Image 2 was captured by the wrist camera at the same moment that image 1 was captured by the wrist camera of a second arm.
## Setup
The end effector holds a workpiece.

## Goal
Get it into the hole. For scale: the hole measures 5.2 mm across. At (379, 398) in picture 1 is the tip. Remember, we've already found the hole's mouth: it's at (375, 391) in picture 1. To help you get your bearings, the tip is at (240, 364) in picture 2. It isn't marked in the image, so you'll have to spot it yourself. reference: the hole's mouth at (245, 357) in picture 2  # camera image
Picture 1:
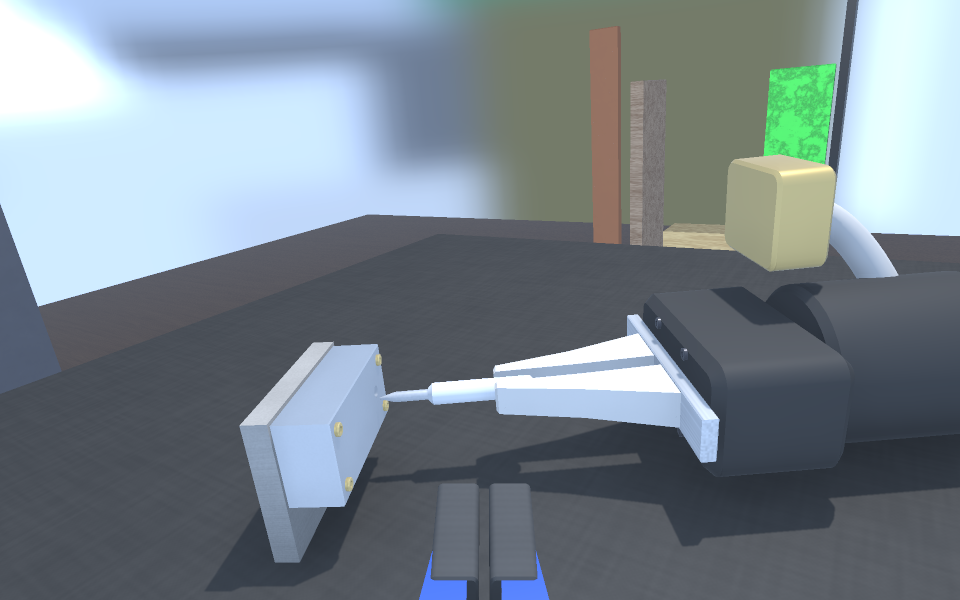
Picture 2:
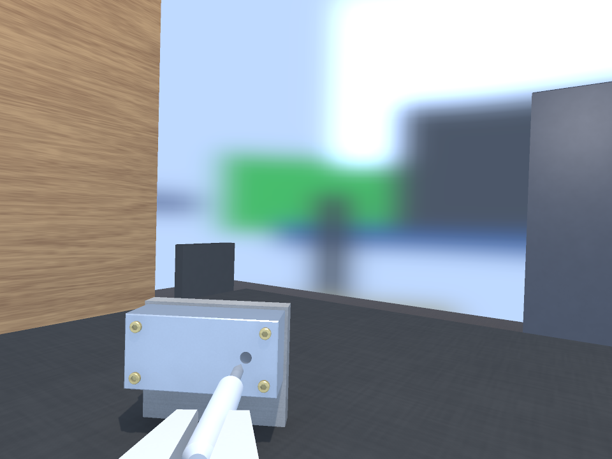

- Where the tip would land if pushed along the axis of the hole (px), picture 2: (241, 363)
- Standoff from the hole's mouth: 1.8 mm
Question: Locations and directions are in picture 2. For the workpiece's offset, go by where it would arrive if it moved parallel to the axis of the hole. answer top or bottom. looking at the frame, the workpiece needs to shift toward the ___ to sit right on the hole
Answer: top
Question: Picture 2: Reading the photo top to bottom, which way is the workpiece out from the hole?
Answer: Toward the bottom
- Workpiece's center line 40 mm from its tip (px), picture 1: (471, 390)
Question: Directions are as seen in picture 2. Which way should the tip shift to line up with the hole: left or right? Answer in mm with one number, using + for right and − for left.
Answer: 1.8
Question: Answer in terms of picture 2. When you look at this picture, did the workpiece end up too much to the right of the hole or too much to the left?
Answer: left
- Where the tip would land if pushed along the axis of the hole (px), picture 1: (375, 398)
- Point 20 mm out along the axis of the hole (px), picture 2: (233, 375)
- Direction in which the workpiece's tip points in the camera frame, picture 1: [-1.00, 0.08, 0.01]
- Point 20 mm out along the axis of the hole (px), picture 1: (420, 389)
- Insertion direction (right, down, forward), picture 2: [0.08, -0.02, 1.00]
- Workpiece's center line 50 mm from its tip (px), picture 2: (213, 426)
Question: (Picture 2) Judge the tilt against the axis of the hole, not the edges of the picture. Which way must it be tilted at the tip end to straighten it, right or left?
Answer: right
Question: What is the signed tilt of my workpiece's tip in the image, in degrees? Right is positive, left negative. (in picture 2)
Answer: -5°
